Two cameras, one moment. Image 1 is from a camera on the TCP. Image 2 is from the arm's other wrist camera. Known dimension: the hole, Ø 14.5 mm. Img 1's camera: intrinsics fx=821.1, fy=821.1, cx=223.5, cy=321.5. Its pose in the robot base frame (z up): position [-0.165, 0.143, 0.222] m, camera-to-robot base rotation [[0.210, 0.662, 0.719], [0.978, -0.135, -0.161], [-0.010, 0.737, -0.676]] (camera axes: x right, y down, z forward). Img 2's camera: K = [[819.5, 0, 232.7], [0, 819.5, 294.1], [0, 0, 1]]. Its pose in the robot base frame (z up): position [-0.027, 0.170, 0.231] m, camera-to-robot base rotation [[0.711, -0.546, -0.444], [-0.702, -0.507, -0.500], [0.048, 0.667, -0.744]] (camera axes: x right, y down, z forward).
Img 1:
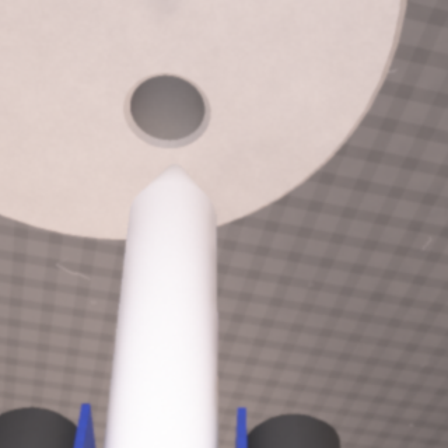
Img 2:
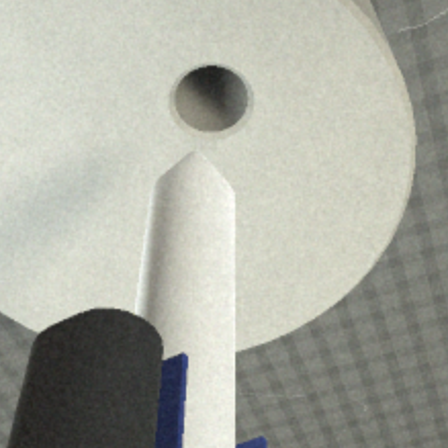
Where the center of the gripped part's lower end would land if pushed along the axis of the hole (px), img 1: (180, 101)
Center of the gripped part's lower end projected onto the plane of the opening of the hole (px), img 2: (193, 98)
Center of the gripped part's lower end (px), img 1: (175, 172)
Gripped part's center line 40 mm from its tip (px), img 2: (184, 317)

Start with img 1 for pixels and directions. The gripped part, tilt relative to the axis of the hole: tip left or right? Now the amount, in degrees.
Left, 1°

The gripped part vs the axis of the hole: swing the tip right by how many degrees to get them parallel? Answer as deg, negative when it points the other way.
+1
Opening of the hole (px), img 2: (211, 102)
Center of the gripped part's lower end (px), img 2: (195, 159)
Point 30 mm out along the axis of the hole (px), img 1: (157, 213)

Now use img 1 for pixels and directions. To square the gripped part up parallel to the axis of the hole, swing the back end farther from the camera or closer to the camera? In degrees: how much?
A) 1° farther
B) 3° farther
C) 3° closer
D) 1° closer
B

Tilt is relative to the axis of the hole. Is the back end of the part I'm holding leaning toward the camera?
Yes.
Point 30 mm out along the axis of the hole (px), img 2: (216, 190)
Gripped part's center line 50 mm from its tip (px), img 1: (164, 396)

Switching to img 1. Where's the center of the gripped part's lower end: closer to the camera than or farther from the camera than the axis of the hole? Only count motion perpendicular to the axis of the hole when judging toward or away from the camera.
Closer
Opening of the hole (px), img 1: (167, 112)

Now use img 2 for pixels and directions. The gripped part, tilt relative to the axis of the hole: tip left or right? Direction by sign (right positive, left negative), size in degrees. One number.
+3
